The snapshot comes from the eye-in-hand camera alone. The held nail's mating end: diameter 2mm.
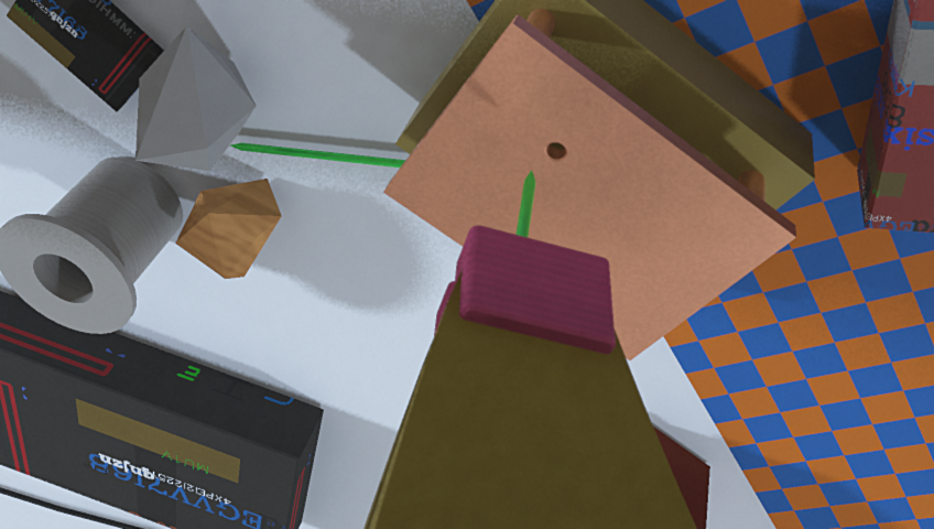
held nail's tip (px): [531, 170]
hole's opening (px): [555, 151]
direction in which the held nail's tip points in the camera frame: [0.14, -0.69, 0.71]
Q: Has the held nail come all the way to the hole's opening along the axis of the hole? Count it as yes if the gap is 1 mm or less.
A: no
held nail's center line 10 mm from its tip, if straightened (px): [519, 205]
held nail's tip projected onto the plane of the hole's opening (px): [541, 144]
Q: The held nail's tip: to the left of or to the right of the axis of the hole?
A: left
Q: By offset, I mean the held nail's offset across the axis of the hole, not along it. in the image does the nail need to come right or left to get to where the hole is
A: right
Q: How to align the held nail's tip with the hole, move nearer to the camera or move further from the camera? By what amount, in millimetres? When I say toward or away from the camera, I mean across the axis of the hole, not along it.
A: 0.5 mm further
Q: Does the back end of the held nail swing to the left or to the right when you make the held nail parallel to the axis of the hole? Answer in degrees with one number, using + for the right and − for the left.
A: -7
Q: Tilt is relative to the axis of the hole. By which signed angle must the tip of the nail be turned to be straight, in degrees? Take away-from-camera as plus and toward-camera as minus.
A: +2°
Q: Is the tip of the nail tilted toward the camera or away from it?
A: toward
